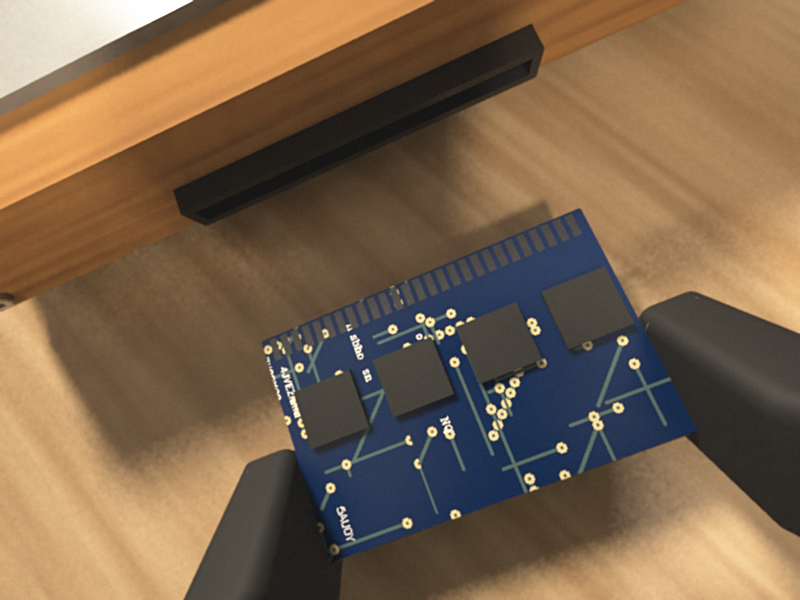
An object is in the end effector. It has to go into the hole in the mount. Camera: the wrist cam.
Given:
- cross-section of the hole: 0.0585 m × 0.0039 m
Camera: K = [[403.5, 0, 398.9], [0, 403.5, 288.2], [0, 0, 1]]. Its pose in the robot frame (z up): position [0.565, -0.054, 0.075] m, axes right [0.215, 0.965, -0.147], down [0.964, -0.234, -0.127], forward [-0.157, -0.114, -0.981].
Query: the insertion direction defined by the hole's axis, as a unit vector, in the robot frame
[-0.99, -0.16, 0.00]

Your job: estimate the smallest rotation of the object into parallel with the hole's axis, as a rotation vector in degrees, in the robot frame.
[0, 2, 0]

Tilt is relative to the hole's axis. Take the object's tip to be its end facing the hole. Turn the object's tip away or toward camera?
toward

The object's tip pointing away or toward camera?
away

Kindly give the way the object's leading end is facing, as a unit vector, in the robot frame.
[-0.99, -0.16, -0.04]

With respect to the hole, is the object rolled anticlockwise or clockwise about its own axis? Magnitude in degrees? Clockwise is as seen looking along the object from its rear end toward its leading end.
0°

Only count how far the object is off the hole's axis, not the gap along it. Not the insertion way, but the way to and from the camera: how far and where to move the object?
5.0 mm closer to the camera

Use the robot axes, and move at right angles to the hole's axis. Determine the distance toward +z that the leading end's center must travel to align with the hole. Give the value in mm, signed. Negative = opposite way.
5.0

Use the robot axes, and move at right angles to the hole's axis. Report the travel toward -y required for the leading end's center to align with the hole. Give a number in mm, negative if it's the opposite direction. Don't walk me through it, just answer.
0.0

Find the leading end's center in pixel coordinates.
[415, 277]

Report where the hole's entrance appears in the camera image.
[359, 144]

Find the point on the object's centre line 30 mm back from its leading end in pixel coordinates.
[489, 459]

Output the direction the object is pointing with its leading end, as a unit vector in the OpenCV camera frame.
[-0.36, -0.91, 0.21]

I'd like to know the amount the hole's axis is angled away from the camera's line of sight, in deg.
60°

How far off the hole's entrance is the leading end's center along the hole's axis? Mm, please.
22.8 mm

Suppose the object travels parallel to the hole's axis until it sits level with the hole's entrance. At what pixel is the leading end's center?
[366, 158]

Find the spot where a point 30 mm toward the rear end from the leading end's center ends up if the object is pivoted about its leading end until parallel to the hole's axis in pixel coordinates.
[488, 457]
